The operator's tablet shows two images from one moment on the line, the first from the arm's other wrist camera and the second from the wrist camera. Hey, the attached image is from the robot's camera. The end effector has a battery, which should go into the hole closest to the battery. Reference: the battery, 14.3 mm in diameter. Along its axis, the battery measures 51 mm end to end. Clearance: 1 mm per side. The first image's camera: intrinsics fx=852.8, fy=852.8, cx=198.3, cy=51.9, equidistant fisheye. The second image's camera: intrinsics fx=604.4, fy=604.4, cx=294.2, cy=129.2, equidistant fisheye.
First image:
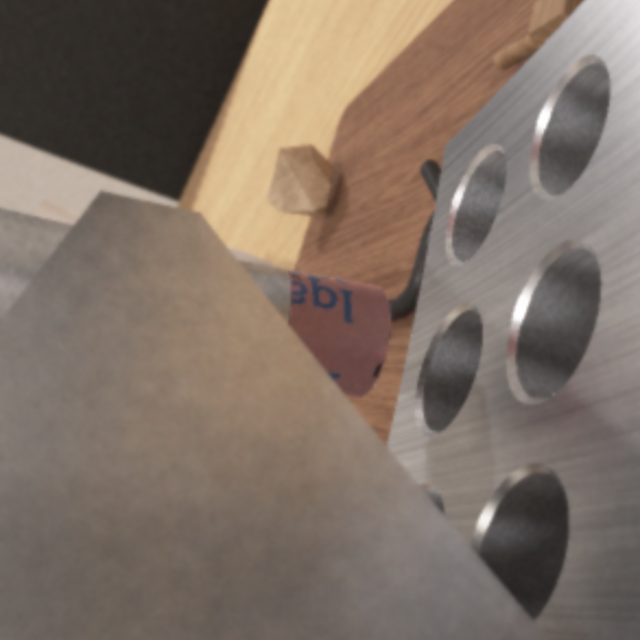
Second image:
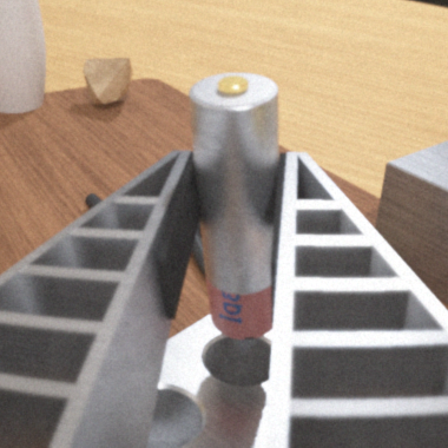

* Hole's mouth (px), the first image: (447, 369)
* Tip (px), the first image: (369, 341)
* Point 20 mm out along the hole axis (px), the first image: (302, 324)
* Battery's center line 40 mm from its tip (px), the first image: (49, 280)
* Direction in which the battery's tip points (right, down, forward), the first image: [0.97, 0.23, 0.09]
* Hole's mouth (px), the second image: (242, 357)
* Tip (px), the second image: (245, 315)
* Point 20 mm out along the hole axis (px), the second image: (247, 282)
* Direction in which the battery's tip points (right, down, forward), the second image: [-0.01, 0.89, 0.46]
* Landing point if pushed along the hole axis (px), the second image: (243, 354)
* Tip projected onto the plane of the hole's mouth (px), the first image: (446, 364)

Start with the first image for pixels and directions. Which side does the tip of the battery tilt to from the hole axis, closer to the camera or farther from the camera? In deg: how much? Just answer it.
Farther, 2.7°

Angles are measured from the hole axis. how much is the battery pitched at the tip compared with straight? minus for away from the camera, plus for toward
-2.7°

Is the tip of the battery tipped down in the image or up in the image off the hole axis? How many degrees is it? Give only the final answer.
Up, 8.0°

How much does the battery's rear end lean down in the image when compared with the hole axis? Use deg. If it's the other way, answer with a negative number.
+8.0

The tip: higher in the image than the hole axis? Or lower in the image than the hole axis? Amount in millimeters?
0 mm

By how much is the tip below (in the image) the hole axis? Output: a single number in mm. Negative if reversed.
0

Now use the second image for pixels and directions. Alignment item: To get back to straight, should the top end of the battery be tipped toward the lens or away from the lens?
The top end should be tipped 6.7° away from the lens.

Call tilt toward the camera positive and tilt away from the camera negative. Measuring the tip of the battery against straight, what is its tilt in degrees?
-6.7°
